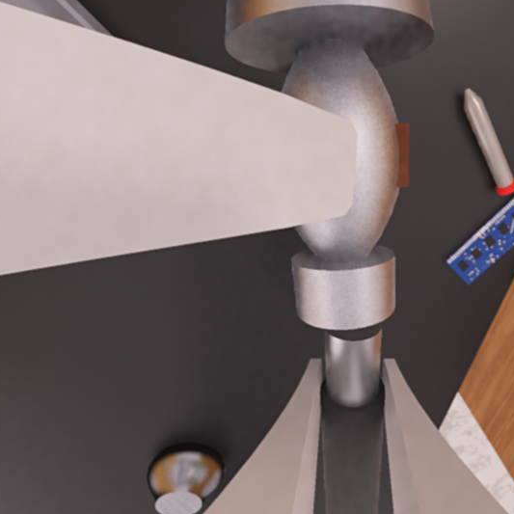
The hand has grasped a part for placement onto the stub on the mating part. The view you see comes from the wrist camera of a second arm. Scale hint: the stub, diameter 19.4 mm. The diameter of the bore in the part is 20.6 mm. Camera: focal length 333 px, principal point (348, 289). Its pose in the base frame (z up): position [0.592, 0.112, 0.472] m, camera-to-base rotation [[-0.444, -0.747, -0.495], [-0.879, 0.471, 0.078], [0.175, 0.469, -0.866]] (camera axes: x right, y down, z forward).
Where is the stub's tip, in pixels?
(352, 324)

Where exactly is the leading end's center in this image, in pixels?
(346, 307)

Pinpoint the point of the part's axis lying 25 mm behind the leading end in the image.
(339, 204)

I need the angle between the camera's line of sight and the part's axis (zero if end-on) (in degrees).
66

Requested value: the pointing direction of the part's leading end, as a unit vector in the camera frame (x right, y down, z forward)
[0.05, 0.93, 0.36]

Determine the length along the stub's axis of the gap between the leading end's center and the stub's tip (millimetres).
20

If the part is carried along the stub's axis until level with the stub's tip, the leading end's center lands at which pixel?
(346, 371)

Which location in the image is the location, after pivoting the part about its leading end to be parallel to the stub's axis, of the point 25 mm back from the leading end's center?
(345, 206)

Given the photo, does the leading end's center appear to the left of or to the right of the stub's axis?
Left

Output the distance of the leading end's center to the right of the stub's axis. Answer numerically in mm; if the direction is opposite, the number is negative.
-2

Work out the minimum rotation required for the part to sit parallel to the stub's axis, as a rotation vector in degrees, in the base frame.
[-3, -6, -2]

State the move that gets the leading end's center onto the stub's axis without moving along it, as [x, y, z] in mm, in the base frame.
[-3.4, -5.2, -23.0]

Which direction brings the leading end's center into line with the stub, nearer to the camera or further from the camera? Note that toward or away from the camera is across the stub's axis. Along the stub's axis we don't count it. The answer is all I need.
Further

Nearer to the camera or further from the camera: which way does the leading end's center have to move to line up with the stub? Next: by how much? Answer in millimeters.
24 mm further

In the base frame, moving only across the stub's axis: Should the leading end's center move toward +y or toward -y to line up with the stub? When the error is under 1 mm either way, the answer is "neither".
-y

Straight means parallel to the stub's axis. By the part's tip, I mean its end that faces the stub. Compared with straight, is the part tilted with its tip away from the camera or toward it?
It's tilted with its tip toward the camera.

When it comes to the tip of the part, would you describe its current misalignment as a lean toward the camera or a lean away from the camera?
Toward

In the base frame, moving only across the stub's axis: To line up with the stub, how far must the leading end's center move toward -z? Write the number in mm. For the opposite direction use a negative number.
23

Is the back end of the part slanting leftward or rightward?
It slants leftward.

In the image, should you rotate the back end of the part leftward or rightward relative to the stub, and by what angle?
Rightward, 3°
